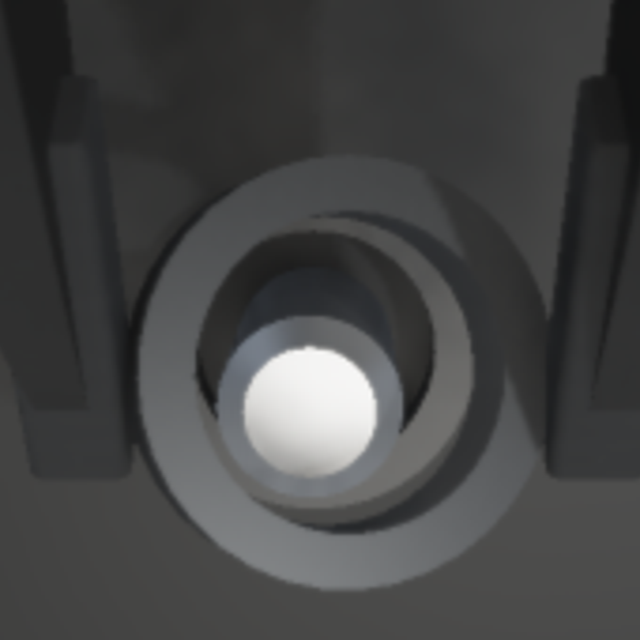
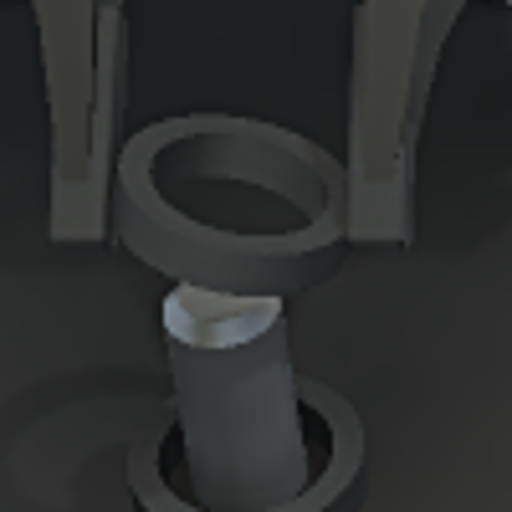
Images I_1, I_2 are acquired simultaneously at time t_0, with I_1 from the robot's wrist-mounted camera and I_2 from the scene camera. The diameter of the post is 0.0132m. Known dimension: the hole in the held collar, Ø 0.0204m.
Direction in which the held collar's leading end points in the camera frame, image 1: [-0.28, -0.02, 0.96]
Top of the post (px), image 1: (309, 413)
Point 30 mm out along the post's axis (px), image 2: (184, 88)
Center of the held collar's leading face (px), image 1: (328, 371)
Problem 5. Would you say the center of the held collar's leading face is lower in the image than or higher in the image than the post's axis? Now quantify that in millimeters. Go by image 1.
4.2 mm higher
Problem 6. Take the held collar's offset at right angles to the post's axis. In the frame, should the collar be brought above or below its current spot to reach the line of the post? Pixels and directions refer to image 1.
Below
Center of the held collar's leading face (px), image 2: (229, 227)
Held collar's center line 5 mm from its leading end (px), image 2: (237, 190)
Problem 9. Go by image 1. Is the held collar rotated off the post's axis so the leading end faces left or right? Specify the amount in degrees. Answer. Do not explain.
16° left
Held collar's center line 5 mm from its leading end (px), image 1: (349, 372)
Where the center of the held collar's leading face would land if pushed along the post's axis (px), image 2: (236, 269)
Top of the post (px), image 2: (219, 294)
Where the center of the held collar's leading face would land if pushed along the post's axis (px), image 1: (328, 354)
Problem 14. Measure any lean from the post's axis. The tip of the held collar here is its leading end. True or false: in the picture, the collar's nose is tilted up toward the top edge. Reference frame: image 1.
False
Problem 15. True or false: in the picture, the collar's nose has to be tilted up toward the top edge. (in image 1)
True
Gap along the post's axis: 6.1 mm
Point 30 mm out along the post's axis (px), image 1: (300, 535)
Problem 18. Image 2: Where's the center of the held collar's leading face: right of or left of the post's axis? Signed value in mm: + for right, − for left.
2.4
